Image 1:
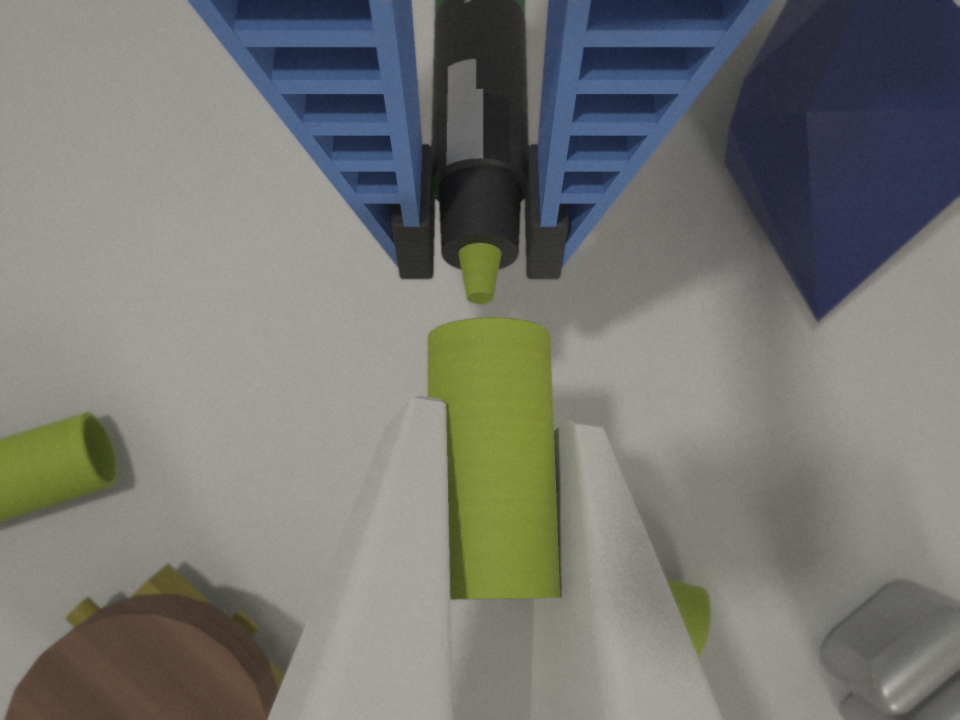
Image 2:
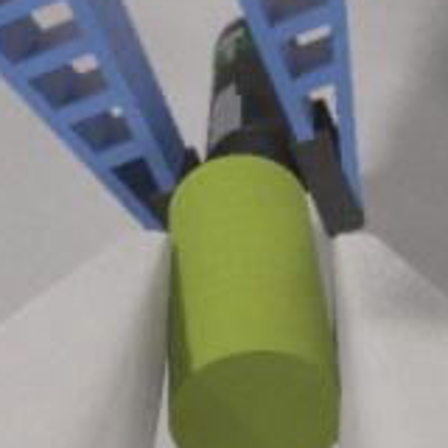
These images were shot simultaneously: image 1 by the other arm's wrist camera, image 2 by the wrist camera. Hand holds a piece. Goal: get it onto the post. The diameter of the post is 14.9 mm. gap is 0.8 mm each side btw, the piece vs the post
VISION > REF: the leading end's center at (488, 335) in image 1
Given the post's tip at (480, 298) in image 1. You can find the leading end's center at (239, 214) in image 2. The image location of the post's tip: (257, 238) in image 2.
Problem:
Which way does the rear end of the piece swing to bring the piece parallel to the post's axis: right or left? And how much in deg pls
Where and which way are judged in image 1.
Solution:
Left, 1°
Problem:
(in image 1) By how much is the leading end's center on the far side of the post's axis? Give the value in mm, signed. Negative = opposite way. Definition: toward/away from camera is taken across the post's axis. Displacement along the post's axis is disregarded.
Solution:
-10.2
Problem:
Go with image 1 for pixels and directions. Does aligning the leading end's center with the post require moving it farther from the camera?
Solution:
Yes
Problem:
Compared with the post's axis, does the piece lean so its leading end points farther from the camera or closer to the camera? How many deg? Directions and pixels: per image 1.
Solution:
Closer, 7°
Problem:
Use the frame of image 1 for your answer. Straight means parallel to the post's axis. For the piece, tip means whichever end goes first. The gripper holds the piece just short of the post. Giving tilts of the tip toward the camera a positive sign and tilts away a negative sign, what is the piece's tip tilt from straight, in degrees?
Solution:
+7°
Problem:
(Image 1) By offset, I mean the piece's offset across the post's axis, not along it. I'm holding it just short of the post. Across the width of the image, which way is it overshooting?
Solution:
To the right.
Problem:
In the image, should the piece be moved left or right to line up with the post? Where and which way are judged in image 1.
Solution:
Left
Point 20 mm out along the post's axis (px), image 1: (480, 409)
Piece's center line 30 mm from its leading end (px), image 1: (492, 533)
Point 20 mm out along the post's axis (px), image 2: (258, 310)
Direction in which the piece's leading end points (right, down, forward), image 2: [-0.06, -0.54, 0.84]
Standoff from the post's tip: 11.5 mm
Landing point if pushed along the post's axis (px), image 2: (240, 177)
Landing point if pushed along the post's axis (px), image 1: (488, 269)
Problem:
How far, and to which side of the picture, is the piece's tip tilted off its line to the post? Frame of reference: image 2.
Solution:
4° to the left
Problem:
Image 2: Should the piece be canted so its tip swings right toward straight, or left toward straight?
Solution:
Right
